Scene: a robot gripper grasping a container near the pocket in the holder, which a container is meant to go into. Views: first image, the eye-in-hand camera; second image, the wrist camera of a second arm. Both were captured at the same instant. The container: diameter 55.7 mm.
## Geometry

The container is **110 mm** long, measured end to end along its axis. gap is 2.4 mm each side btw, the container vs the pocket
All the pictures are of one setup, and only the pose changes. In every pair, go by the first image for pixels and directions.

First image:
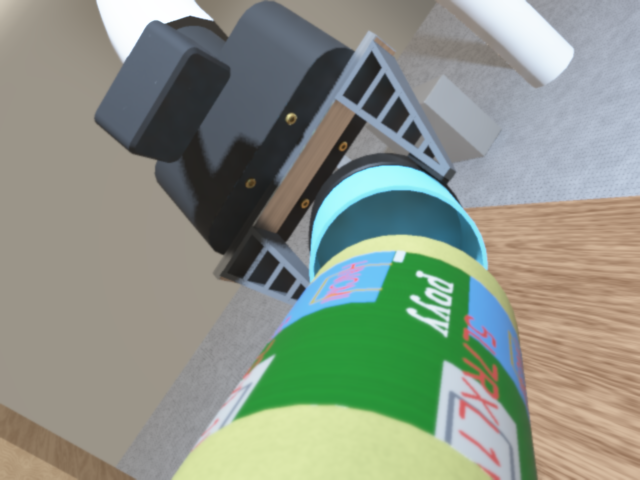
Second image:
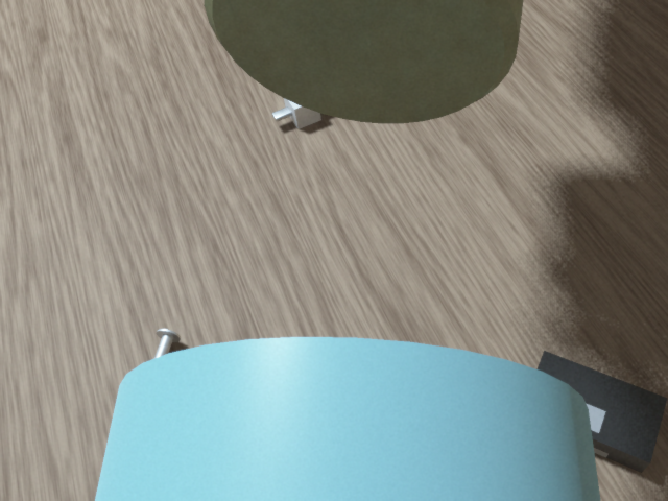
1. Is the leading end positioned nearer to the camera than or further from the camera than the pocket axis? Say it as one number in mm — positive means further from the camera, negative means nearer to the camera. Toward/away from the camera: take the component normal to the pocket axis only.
-7.1
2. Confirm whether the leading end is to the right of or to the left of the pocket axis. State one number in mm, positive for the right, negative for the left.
-3.4
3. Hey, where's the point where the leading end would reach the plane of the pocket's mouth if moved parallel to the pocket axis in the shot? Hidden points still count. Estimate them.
[383, 257]
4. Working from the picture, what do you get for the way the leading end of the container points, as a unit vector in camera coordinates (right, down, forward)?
[0.24, -0.29, 0.93]

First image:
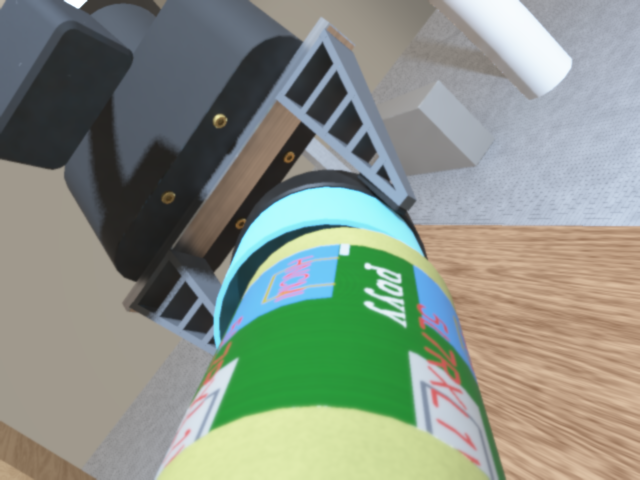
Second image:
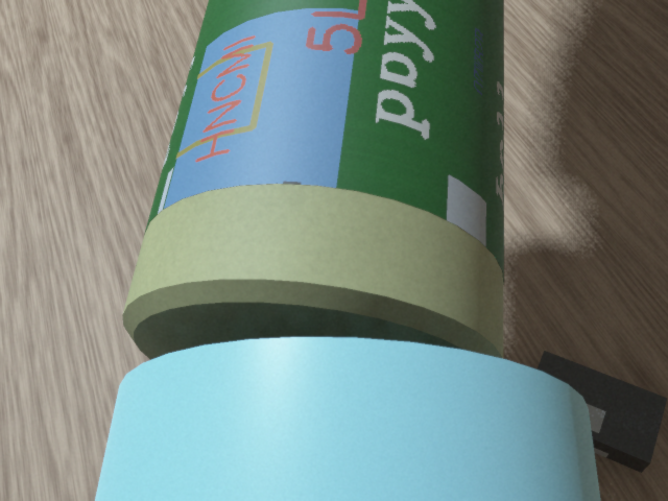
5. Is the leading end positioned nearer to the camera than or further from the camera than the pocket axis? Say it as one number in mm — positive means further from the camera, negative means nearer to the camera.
-4.1
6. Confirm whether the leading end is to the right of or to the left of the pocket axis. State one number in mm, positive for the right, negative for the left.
4.8
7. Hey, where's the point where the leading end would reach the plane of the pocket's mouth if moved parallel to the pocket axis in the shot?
[346, 316]
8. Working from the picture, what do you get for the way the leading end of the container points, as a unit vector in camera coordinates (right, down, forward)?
[0.08, -0.32, 0.95]
